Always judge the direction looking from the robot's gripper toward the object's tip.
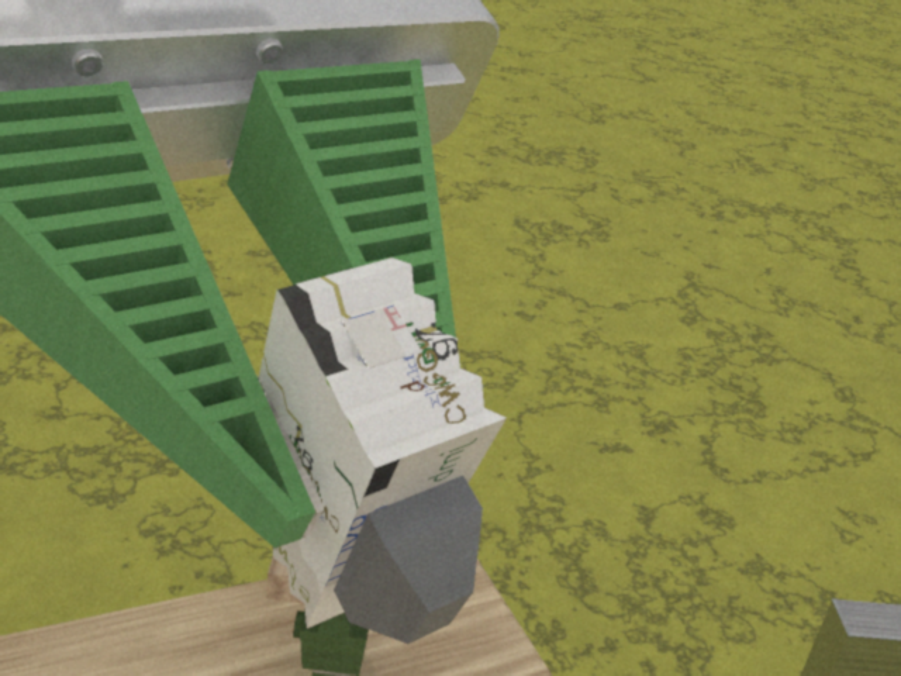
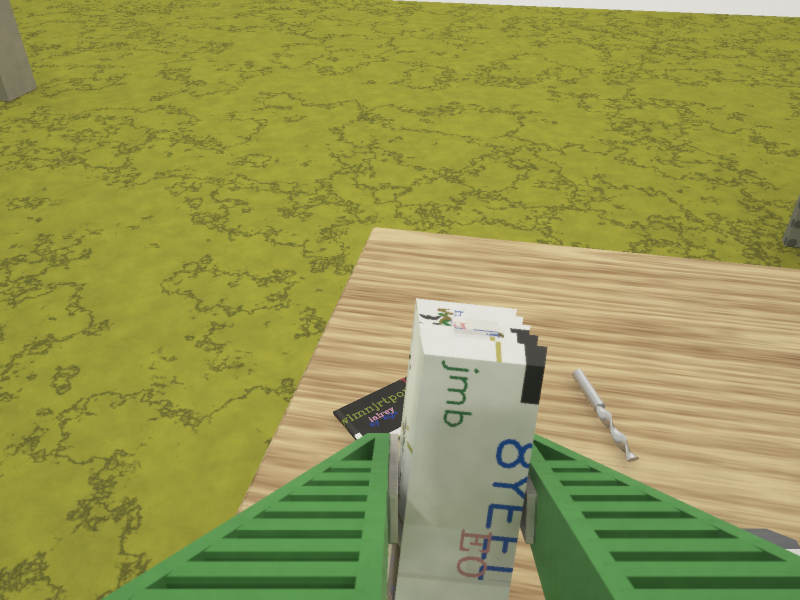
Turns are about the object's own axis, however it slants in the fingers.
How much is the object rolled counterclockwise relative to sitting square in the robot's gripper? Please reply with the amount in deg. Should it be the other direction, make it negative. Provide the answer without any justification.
-6.2

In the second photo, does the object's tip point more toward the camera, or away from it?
Away

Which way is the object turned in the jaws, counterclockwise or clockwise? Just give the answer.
Clockwise
